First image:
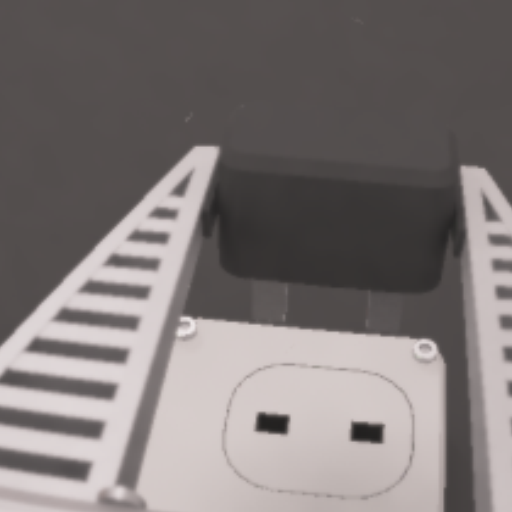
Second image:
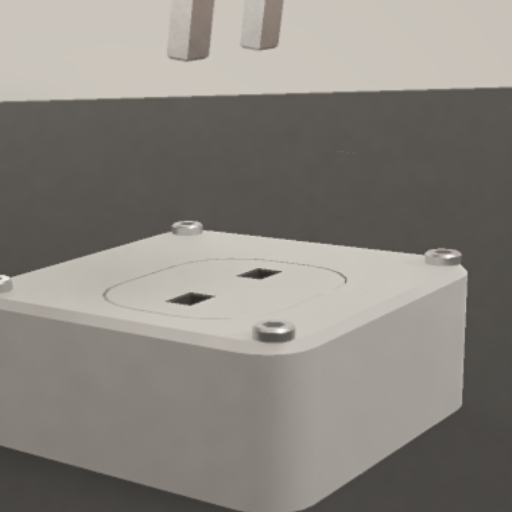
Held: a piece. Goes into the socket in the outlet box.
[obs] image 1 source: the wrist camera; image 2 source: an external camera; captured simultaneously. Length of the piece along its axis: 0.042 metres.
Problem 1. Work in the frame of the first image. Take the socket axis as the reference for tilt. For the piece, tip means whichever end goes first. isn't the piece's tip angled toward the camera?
yes
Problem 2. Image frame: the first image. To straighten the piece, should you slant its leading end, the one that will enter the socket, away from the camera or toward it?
away
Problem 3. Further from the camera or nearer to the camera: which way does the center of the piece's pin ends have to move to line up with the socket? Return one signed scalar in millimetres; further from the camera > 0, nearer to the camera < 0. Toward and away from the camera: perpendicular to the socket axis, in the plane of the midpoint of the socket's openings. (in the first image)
0.0
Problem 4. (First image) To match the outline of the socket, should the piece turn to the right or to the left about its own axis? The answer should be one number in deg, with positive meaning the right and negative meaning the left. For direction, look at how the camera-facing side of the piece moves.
-0.7
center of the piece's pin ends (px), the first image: (325,321)
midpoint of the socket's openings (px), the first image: (319,428)
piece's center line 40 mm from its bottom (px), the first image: (340,145)
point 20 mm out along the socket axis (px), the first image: (322,379)
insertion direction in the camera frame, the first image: [-0.03, 0.73, 0.69]
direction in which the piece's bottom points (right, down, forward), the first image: [-0.06, 0.82, 0.57]
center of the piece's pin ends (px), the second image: (224,53)
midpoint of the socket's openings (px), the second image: (226,285)
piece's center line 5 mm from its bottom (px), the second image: (227,23)
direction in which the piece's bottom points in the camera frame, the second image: [-0.07, 0.93, 0.36]
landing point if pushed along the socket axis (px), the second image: (226,285)
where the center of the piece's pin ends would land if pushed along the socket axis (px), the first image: (319,428)
